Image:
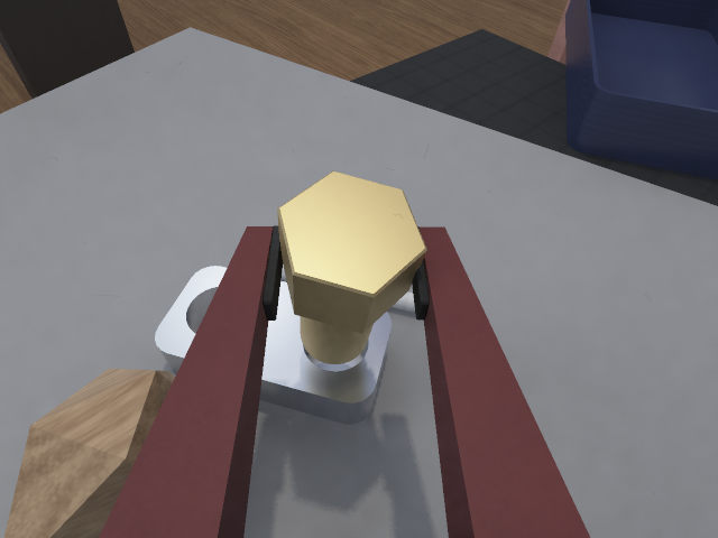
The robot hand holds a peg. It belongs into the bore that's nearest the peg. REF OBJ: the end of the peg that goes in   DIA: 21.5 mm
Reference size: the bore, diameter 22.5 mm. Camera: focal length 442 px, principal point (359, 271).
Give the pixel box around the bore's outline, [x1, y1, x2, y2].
[302, 314, 368, 371]
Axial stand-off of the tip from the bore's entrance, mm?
11 mm
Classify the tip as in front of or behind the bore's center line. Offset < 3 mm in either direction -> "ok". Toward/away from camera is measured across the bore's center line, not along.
In front
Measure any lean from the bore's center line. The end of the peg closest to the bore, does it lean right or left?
It leans left.
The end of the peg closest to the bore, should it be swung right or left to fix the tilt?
It should be swung right.
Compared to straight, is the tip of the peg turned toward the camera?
No
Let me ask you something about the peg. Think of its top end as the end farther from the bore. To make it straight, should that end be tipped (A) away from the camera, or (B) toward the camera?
A
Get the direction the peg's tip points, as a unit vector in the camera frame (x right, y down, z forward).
[-0.11, 0.49, 0.86]
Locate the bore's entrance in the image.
(335, 341)
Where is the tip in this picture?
(334, 333)
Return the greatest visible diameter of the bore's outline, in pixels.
66
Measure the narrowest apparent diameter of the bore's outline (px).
57
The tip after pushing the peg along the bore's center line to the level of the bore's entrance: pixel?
(334, 351)
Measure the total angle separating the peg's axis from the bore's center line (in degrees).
10.8
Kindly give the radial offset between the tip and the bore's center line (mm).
4
